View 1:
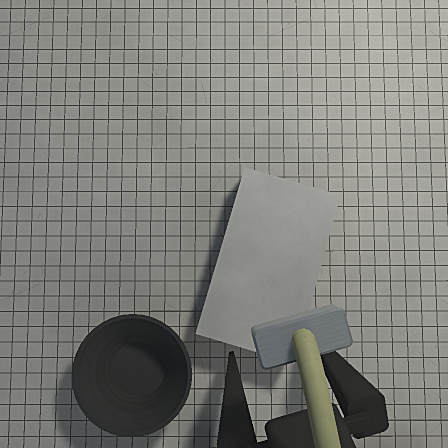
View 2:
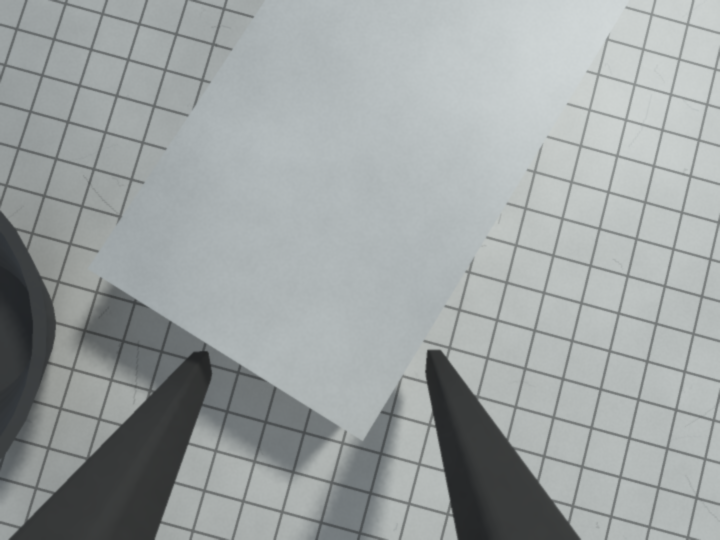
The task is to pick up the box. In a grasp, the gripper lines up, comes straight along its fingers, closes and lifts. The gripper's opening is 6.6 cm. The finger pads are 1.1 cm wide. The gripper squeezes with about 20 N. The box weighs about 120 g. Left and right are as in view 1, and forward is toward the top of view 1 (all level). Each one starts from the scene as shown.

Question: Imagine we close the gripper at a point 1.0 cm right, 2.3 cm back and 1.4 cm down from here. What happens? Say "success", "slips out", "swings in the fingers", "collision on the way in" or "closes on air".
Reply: closes on air

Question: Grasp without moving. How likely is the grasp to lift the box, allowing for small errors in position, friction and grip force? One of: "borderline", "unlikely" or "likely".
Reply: unlikely

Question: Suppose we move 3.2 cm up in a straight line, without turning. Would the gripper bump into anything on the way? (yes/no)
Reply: no

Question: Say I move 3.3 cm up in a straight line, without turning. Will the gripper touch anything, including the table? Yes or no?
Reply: No

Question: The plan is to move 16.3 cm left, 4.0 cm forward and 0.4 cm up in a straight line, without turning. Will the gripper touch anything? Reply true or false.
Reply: true
